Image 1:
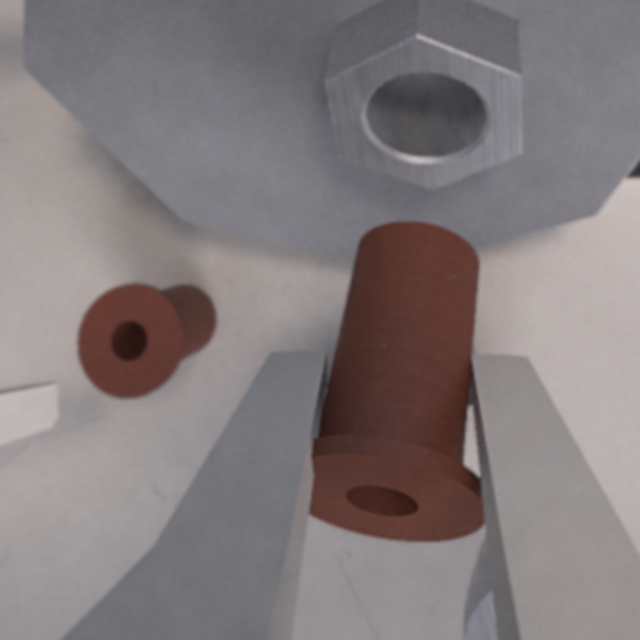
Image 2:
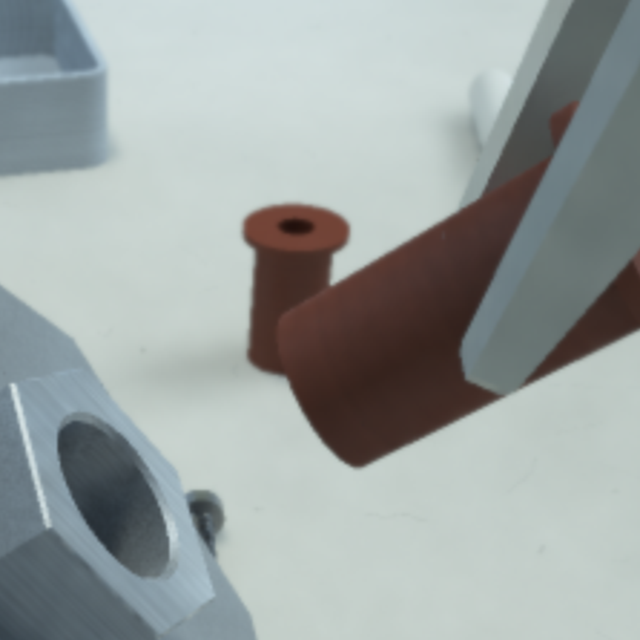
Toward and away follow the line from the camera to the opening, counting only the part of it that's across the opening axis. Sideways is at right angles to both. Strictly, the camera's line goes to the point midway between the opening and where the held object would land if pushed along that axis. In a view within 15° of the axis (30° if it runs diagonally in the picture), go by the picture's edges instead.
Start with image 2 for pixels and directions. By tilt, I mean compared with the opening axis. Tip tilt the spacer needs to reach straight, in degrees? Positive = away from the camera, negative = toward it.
-4°
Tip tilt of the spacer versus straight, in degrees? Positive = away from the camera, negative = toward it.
+4°
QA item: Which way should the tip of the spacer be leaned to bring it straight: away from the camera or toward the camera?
The tip should be leaned 4° toward the camera.
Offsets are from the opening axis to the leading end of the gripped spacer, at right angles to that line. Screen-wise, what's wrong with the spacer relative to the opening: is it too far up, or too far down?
It's too far down on the screen.
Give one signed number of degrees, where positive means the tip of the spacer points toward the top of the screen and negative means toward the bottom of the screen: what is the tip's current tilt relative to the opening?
3
